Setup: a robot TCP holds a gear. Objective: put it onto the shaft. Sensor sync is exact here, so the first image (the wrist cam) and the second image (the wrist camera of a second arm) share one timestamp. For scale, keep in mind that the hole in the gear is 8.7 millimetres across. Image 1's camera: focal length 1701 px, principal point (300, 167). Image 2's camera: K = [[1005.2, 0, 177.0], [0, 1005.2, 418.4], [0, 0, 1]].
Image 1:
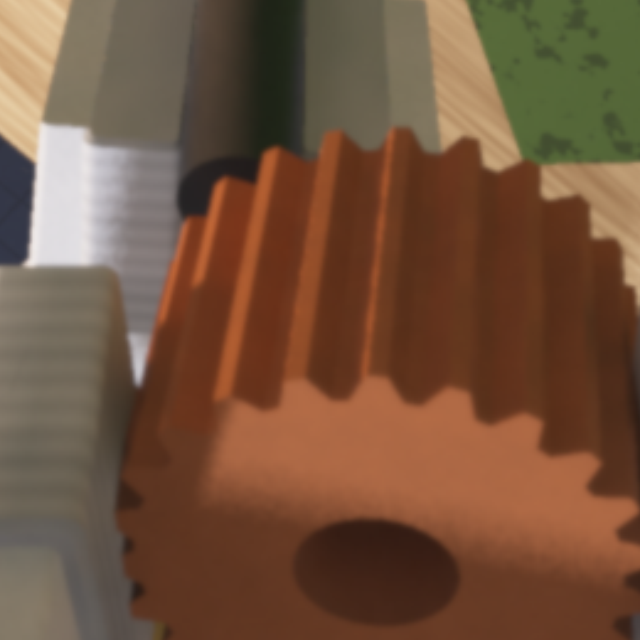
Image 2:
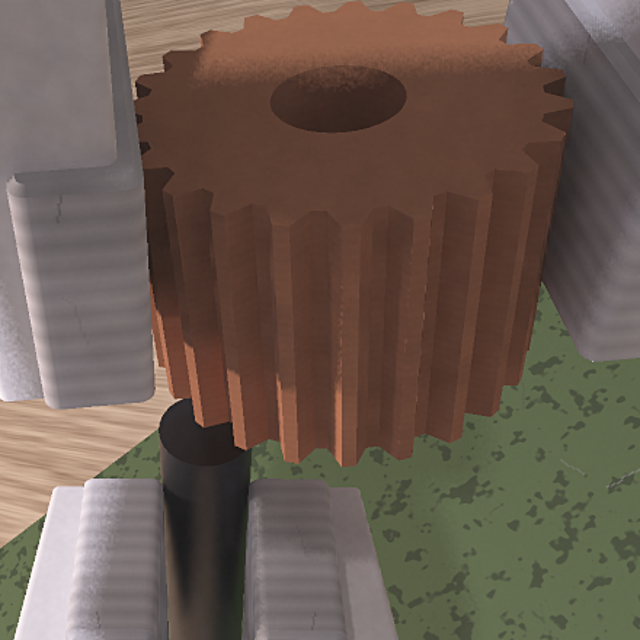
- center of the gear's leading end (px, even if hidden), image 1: (399, 315)
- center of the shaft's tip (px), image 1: (237, 201)
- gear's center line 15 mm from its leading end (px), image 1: (382, 504)
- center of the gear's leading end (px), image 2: (337, 329)
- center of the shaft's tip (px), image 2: (205, 429)
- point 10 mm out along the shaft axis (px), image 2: (205, 346)
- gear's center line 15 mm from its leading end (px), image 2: (337, 161)
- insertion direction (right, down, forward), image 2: [0.02, 0.65, 0.76]
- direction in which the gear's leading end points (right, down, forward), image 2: [0.11, 0.70, 0.71]
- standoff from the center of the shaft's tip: 10 mm
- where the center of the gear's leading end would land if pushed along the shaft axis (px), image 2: (325, 417)
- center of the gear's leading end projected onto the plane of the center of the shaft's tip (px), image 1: (395, 197)
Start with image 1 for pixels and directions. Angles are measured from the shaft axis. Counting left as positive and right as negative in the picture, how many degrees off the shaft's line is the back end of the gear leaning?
5°
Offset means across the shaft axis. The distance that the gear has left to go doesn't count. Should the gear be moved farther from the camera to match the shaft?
Yes
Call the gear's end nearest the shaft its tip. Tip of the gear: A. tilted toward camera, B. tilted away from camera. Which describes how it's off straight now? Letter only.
B
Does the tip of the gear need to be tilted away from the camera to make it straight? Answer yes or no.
no
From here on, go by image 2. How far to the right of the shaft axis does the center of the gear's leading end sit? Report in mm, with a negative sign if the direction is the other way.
+10
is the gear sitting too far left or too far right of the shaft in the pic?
too far right
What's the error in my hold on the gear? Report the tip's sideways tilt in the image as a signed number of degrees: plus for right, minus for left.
6°
